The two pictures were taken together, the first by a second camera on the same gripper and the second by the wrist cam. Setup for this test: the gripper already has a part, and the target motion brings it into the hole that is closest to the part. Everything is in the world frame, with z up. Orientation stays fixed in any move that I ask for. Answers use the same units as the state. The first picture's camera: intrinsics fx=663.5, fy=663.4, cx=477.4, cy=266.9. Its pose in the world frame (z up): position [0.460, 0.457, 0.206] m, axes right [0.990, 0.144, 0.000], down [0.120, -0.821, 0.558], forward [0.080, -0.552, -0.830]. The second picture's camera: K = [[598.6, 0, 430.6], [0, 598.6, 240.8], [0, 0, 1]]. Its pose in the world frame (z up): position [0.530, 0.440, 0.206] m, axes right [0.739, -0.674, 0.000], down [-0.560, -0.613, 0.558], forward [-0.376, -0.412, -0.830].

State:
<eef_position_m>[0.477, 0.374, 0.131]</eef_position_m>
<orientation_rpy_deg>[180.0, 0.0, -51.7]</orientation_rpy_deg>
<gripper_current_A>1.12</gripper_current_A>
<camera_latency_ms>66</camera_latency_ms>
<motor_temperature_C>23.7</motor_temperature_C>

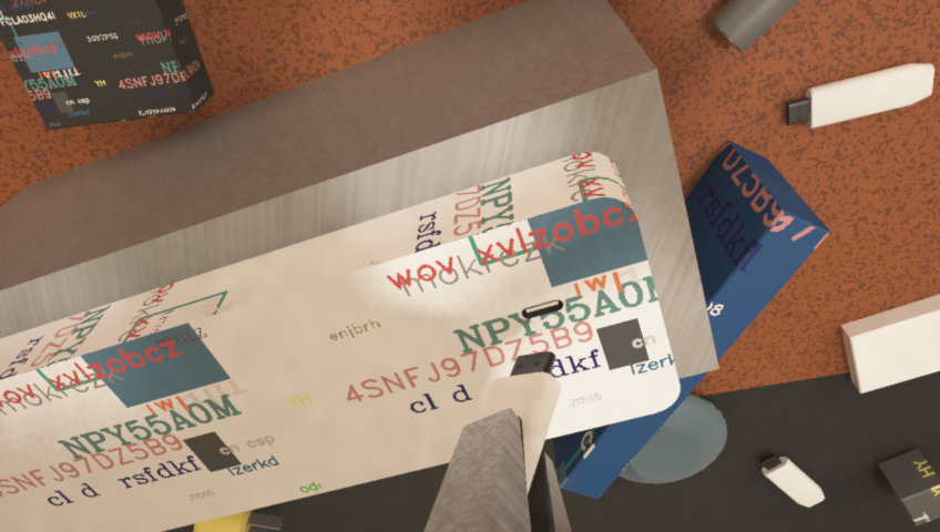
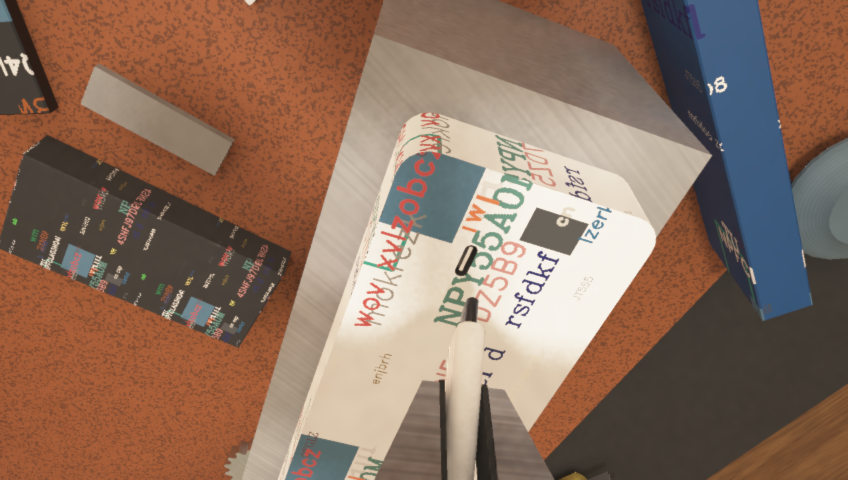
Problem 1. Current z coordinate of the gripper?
0.131 m
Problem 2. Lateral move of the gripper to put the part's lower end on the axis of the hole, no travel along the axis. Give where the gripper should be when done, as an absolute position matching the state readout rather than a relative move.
[0.479, 0.376, 0.131]
